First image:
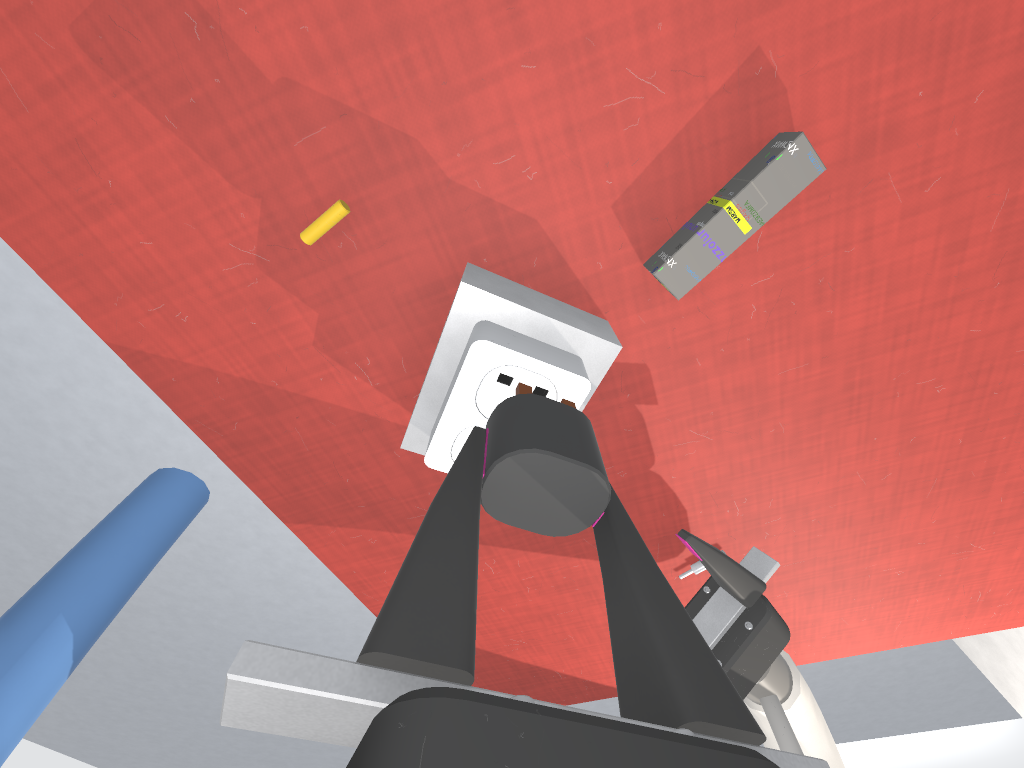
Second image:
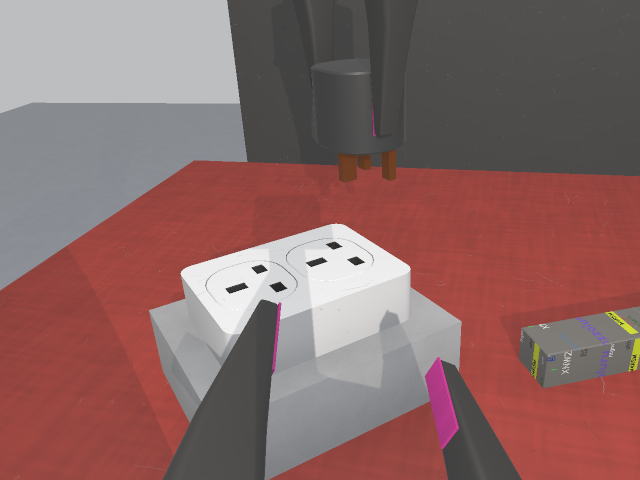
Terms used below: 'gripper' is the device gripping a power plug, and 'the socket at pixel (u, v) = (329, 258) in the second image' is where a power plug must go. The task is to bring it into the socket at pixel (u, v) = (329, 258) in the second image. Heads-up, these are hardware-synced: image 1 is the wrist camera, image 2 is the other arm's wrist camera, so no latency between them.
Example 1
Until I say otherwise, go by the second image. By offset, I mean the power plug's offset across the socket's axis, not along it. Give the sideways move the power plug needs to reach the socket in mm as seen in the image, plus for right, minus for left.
-18 mm

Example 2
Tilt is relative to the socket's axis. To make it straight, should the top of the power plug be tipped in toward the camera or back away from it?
It should be tipped 1.6 degrees in toward the camera.

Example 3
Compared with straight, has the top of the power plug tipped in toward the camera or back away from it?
It has tipped 1.6 degrees back away from the camera.

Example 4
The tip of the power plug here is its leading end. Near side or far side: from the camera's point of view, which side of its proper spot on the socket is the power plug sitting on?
Far side

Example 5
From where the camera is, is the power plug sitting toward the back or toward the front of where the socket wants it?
back
